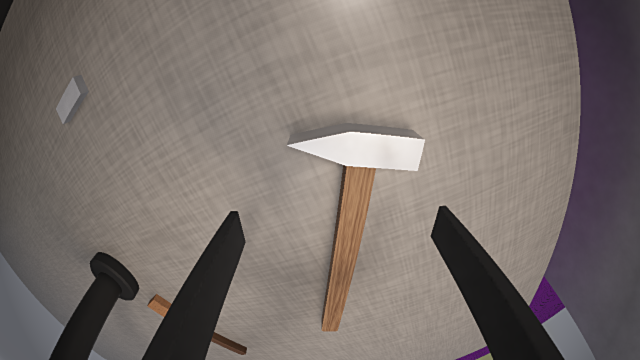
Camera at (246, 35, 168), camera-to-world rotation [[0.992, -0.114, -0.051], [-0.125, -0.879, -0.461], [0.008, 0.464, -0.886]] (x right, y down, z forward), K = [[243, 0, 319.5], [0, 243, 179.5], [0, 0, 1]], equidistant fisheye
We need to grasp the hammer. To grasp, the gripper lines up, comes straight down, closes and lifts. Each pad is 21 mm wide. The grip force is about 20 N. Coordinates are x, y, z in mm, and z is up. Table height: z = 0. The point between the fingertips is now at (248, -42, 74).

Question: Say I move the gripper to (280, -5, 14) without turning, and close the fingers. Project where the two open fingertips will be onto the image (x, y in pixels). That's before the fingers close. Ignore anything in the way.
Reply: (300, 118) and (444, 120)

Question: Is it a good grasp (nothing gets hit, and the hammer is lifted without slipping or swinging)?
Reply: No.
